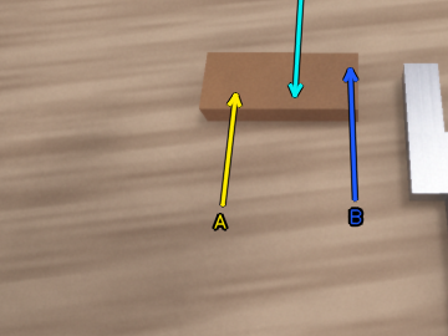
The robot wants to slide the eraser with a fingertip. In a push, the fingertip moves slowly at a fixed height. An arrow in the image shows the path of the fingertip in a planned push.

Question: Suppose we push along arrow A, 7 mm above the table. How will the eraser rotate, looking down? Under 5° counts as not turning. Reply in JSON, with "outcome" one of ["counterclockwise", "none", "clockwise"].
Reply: {"outcome": "clockwise"}
